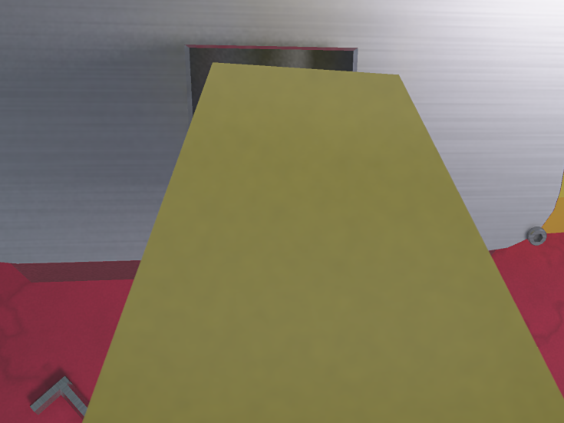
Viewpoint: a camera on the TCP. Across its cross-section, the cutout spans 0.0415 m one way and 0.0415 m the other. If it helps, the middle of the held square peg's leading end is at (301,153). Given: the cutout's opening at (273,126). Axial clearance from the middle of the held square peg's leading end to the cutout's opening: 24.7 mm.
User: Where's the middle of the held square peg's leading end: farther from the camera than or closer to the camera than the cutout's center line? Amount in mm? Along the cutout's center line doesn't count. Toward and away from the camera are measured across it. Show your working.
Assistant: Tip at (301,153), cutout at (273,126)
Gap along the axis ≈ 24.7 mm
Pushed straight in, it lands at (297,116)
Its miss has a component of 8.7 px closer to the camera
Scale that way ≈ 3.52 px/mm
Offset = 8.7 / 3.52 = 2.5 mm
Answer: Closer, 2.5 mm
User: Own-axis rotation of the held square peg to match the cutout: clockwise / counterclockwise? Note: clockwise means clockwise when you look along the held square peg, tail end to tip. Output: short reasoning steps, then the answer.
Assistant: Across its tip, its midline runs from (211,149) to (388,157)
Matched to the cutout, that would run from (211,153) to (389,154)
So it's rolled about 3° clockwise
Answer: Counterclockwise
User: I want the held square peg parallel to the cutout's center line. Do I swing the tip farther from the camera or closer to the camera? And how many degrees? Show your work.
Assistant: If it were straight, the held square peg would be seen about 24° from end-on
It's seen about 24° from end-on
Its tail end leans 24 - 24 = 0°
Answer: 0°
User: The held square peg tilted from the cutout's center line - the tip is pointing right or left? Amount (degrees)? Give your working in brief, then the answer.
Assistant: Tip at (301,153)
50 mm back along its center line: (307,276)
If it were straight, that would be at (315,275)
The difference has a component of 7.5 px left
At about 6.1 px/mm, that's 7.5 / 6.1 = 1.2 mm
Its tail end leans asin(1.2 / 50) = 1° that way, so its tip points right
Answer: Right, 1°
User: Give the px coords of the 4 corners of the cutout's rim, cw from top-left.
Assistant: (188,48), (354,51), (347,194), (196,196)
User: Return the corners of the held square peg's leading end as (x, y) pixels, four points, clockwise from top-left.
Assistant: (212,62), (398,74), (379,232), (210,227)
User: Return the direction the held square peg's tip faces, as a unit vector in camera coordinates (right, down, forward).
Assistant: [-0.12, -0.39, 0.91]
